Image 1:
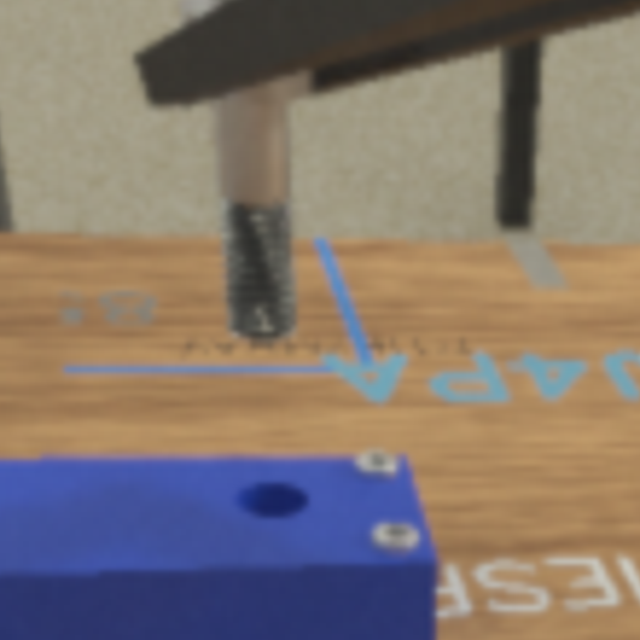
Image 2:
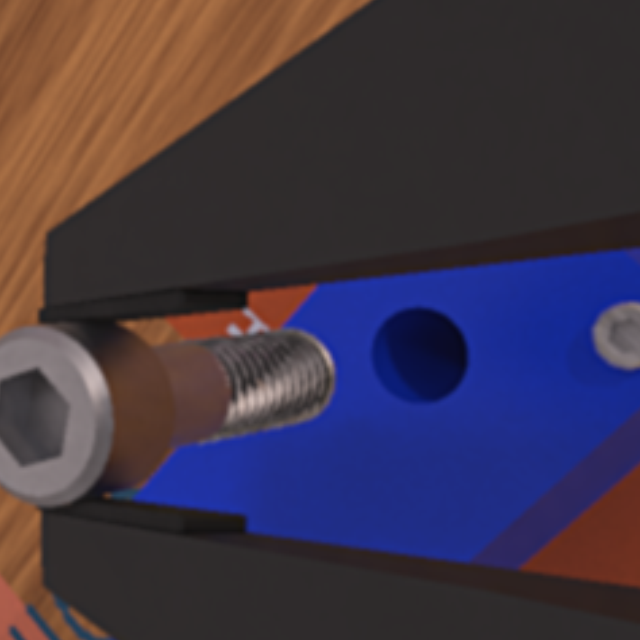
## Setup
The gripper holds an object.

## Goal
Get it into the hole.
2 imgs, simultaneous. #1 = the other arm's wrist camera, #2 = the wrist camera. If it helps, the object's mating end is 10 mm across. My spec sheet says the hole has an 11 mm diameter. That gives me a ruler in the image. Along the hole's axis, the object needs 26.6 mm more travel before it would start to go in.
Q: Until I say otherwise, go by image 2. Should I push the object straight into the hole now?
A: Yes. It's lined up and straight, so guide it straight in.

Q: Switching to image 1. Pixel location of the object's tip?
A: (262, 330)

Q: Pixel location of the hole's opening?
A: (272, 499)

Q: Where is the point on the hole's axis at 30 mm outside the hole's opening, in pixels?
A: (261, 306)

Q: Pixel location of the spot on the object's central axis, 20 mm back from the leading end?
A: (254, 182)

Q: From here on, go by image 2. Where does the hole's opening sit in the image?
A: (418, 355)

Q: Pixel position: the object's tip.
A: (292, 376)

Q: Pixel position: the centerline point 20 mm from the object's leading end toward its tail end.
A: (177, 394)

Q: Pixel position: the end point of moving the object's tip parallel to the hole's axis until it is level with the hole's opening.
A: (418, 356)

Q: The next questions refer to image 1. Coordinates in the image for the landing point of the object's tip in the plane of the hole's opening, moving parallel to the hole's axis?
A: (272, 499)
